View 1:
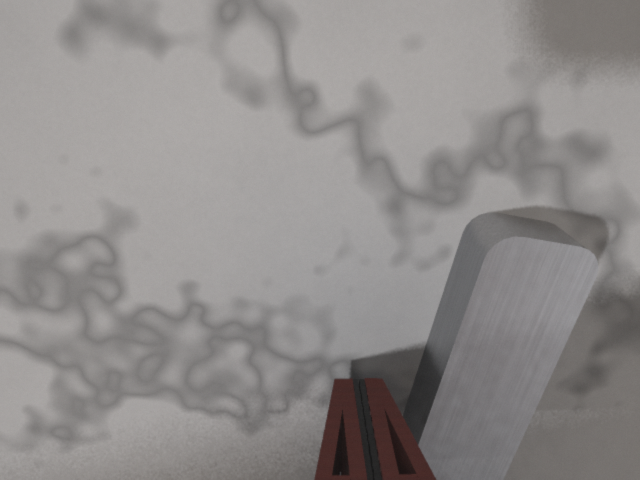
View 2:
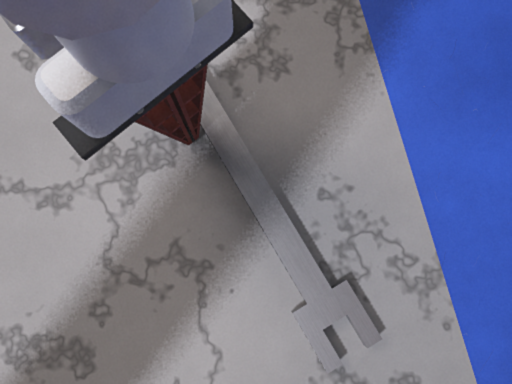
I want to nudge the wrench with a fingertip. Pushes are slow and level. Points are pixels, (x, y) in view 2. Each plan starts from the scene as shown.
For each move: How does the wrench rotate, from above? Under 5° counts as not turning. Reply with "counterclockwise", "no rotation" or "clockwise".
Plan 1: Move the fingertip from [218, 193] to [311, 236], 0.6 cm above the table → no rotation
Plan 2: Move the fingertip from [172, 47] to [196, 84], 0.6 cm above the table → no rotation
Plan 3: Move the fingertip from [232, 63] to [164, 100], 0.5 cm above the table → counterclockwise
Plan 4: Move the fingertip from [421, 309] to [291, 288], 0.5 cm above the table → clockwise
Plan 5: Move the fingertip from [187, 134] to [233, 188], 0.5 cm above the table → no rotation
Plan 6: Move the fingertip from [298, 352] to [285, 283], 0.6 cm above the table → no rotation
